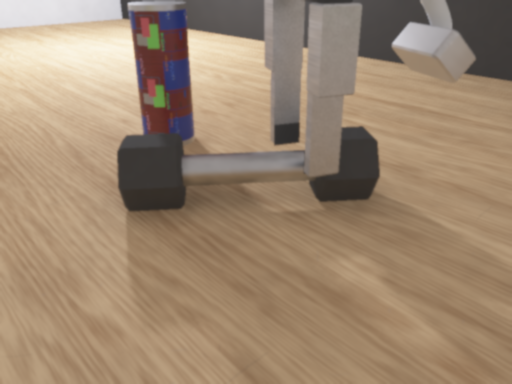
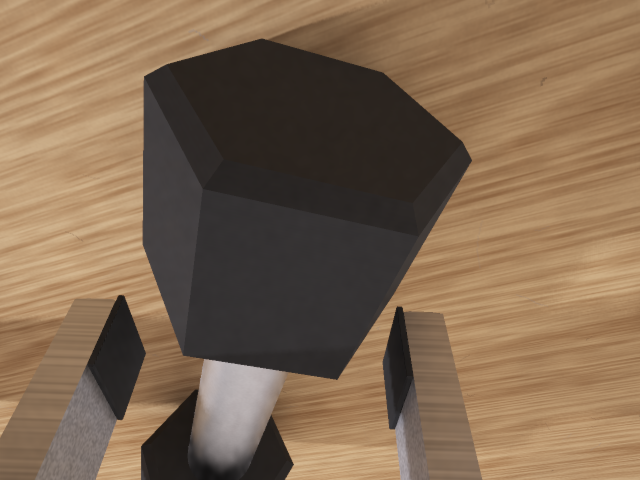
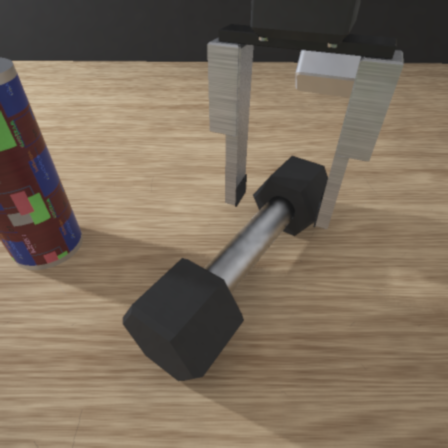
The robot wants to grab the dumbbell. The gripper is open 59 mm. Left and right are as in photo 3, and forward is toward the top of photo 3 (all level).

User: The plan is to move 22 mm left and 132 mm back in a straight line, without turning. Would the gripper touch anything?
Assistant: Yes.
